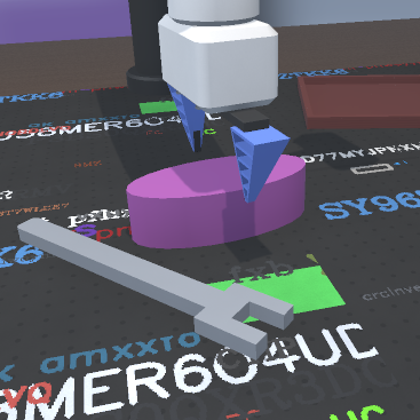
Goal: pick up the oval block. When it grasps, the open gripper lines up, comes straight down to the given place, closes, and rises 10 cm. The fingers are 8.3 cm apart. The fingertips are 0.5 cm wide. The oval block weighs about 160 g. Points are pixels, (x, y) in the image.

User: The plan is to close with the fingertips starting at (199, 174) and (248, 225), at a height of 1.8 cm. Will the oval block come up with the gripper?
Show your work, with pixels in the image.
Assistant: Way in: clear.
The fingers overlap it by 1.7 cm from their tips.
Width at the pads: 5.3 cm
Once gripped, the pads press on it head-on.
Weight: about 160 g
Center of mass: (220, 198), 0.2 cm horizontally from the middle of where it's gripped
The pads can hold that.
Answer: Yes
